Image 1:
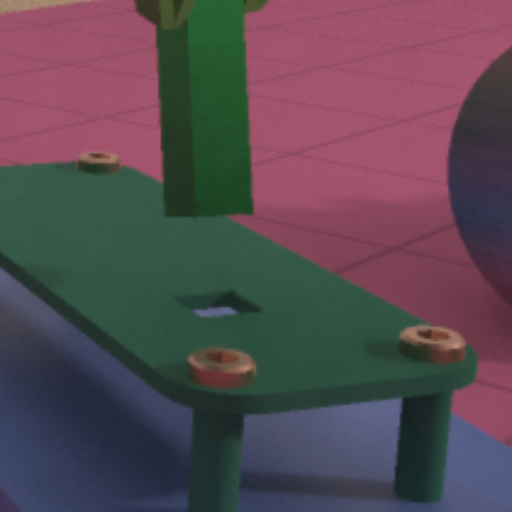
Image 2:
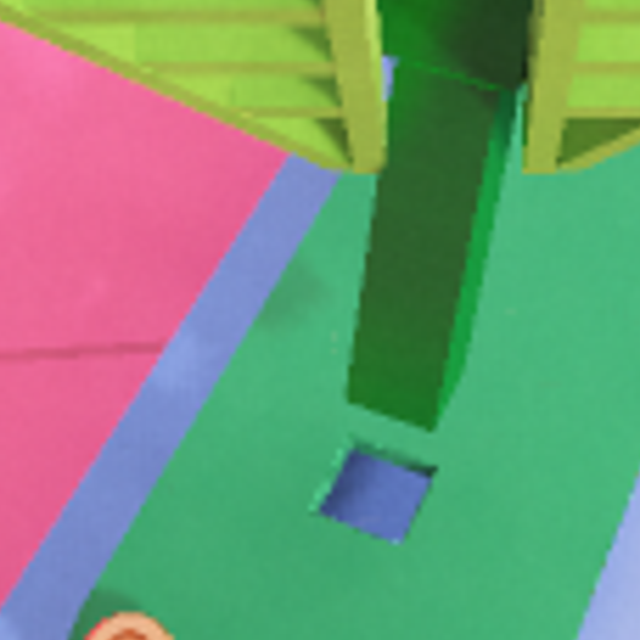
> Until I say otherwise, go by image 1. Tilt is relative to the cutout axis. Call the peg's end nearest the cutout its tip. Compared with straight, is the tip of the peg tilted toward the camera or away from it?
The tip is tilted 12° toward the camera.
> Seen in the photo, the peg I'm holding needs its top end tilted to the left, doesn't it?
No
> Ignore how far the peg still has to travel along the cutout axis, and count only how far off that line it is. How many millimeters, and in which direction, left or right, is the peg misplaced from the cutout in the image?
1.5 mm, left
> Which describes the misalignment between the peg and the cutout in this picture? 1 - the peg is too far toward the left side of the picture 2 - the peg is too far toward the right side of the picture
1
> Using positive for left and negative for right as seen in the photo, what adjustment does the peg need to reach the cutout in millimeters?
-1.5 mm
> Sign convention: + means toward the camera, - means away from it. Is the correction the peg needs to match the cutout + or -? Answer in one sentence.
The correction is +.
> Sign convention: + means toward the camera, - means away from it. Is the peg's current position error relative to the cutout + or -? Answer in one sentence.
The error is -.
